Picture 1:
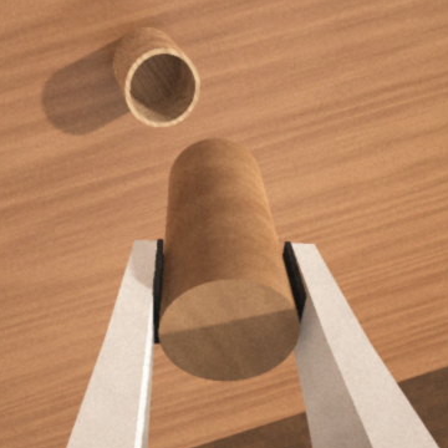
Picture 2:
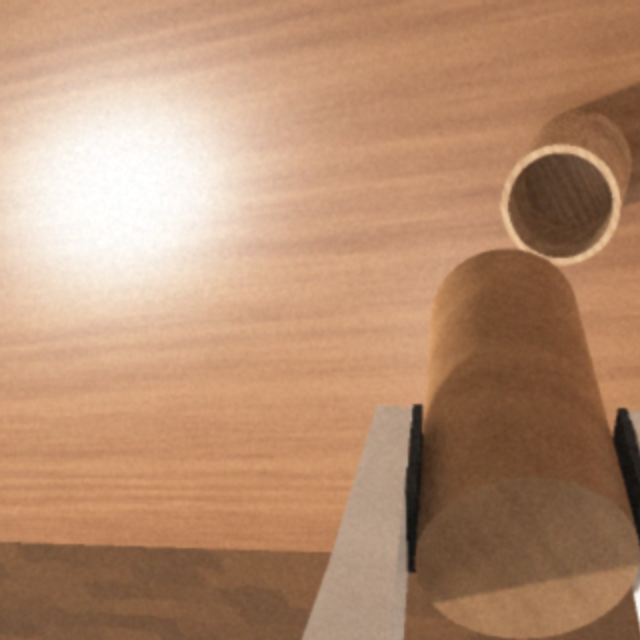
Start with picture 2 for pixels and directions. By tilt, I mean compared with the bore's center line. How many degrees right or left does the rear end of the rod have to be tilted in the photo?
13° left.
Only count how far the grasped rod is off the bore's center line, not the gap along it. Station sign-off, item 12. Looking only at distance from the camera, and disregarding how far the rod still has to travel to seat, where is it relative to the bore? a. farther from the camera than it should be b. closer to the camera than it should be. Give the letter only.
b
